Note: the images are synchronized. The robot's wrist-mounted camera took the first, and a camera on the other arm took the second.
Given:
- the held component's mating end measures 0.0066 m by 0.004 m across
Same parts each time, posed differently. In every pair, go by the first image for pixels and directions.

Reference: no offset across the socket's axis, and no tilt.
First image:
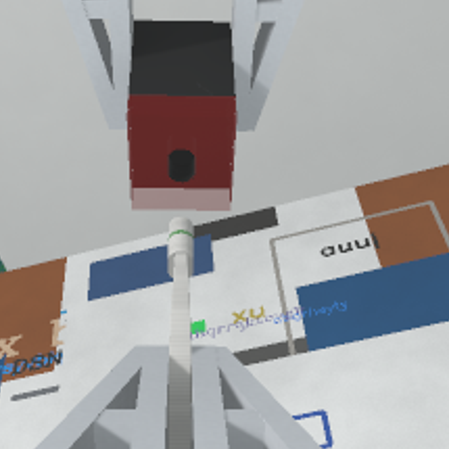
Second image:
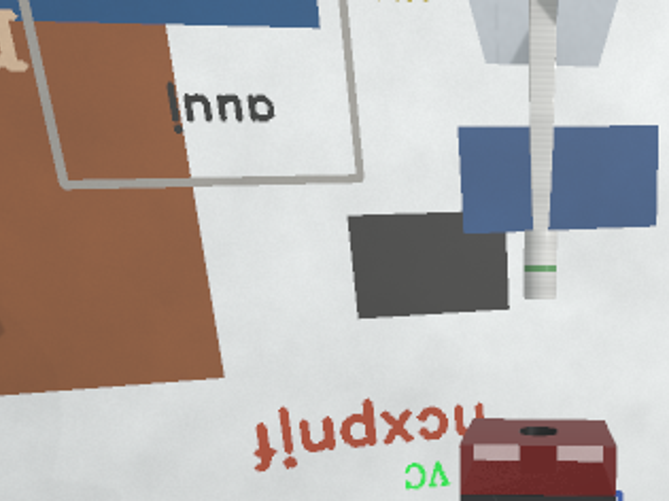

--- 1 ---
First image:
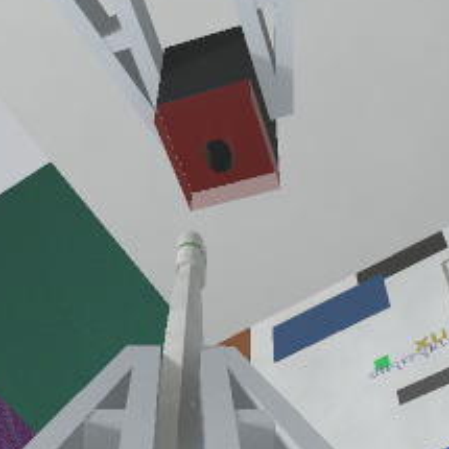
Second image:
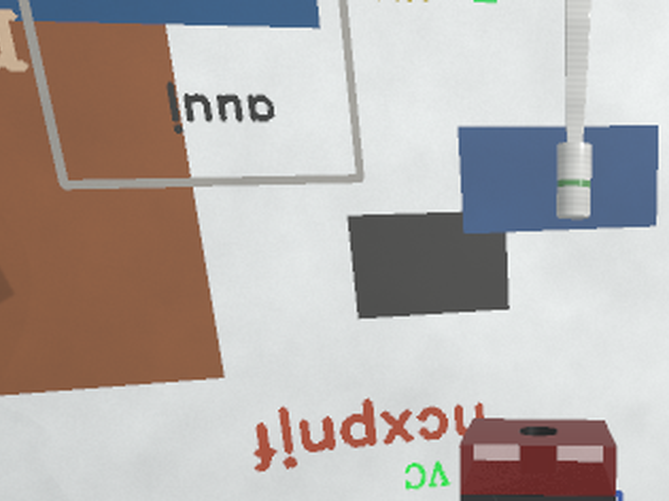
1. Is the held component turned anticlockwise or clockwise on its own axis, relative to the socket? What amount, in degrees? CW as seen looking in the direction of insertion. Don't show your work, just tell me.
clockwise, 2°
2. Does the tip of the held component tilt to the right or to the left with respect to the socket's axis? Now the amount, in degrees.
0°
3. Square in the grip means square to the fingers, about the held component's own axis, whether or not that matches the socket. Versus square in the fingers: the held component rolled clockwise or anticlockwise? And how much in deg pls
anticlockwise, 18°
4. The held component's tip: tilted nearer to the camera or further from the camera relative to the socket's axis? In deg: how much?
further, 1°

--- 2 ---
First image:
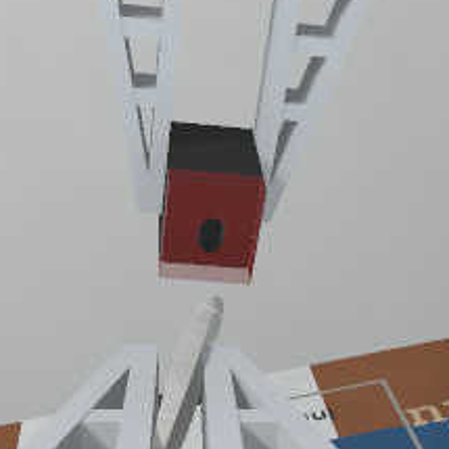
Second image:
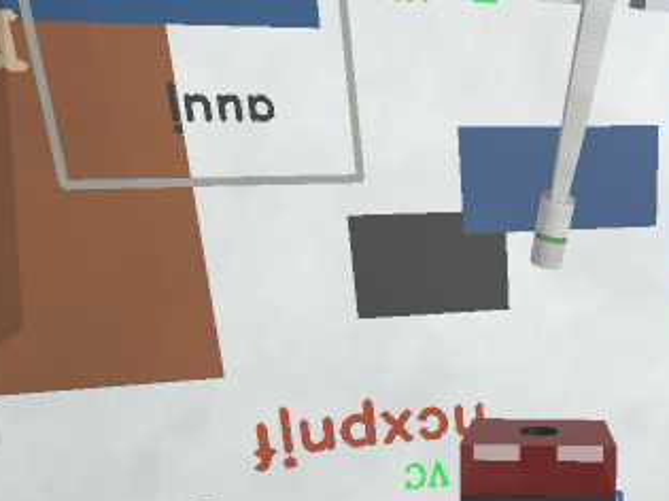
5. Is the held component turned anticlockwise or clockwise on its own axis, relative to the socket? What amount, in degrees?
anticlockwise, 1°
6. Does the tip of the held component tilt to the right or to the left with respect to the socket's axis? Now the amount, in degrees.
right, 7°
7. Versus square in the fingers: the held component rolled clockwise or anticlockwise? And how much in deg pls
clockwise, 5°
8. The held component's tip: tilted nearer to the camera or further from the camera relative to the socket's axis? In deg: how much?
further, 19°

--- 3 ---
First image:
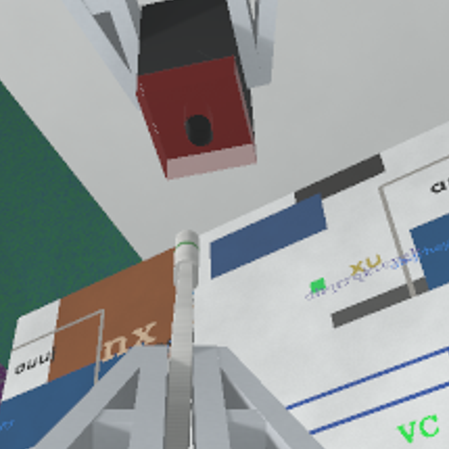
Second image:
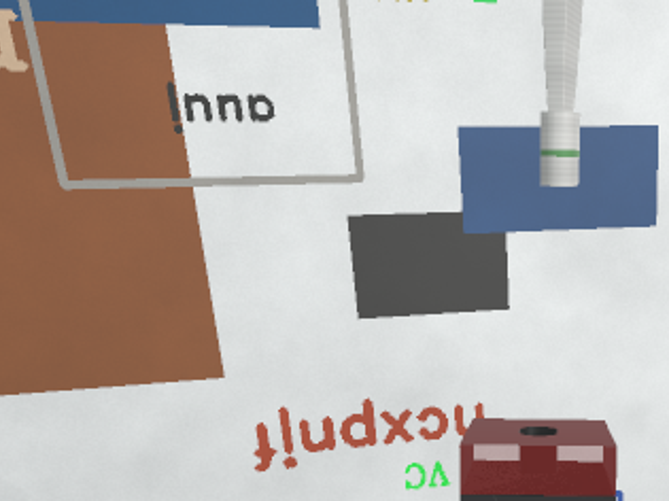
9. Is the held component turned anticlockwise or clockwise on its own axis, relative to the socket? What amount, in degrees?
clockwise, 15°
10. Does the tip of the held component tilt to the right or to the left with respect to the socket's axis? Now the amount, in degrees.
right, 2°
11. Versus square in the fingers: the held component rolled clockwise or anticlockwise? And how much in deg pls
0°
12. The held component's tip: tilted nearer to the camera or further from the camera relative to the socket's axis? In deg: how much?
further, 8°

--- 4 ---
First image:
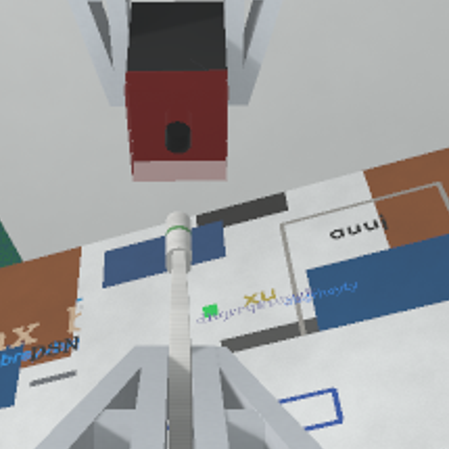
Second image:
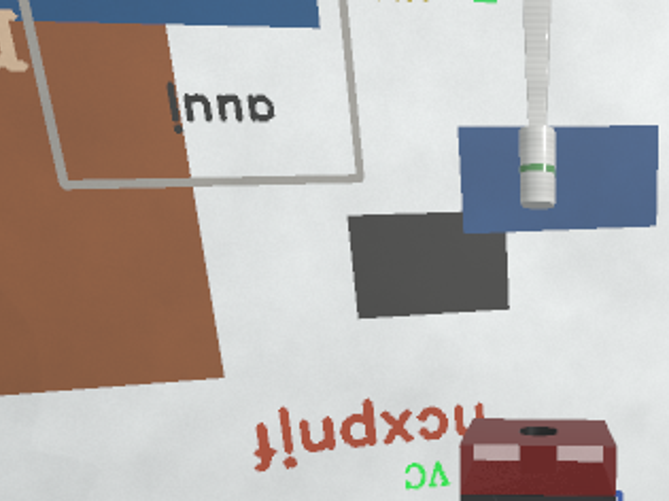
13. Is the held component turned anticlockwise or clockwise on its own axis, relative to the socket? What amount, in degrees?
clockwise, 2°
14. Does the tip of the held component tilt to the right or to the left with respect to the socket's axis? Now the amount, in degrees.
left, 1°
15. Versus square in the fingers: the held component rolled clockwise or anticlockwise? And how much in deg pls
0°
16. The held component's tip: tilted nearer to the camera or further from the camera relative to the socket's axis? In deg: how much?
nearer, 3°
